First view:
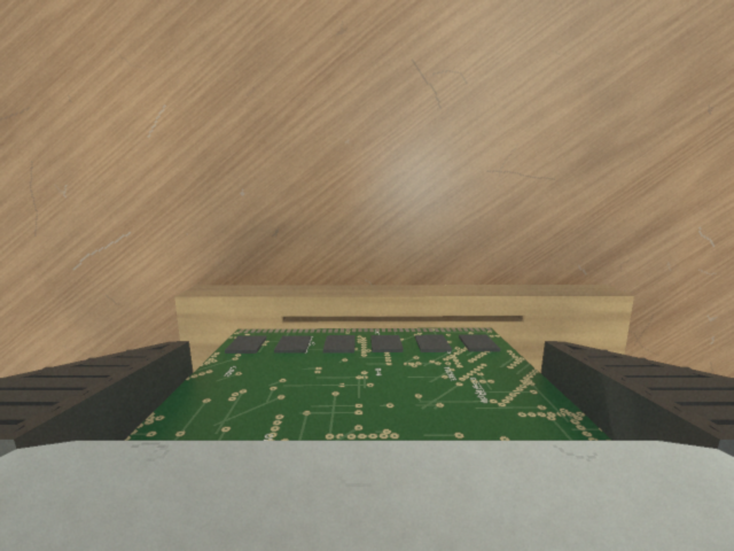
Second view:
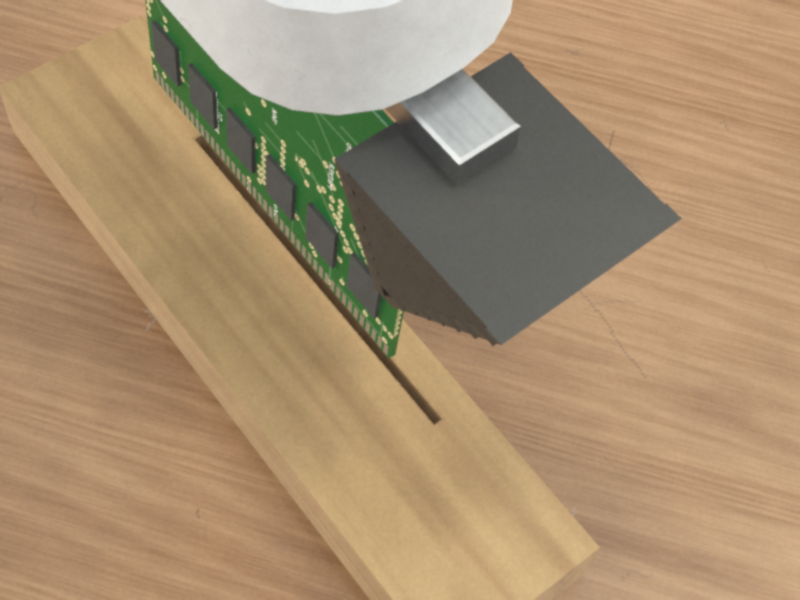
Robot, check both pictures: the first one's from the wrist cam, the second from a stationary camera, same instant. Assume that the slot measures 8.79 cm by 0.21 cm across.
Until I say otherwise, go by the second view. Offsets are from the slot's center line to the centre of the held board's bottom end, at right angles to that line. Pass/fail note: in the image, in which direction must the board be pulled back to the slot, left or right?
Right
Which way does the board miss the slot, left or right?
left
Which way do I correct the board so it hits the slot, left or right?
right
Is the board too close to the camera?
No.
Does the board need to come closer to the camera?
Yes.
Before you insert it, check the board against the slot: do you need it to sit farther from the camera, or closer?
Closer
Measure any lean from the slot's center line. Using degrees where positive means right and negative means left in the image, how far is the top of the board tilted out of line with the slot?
2°
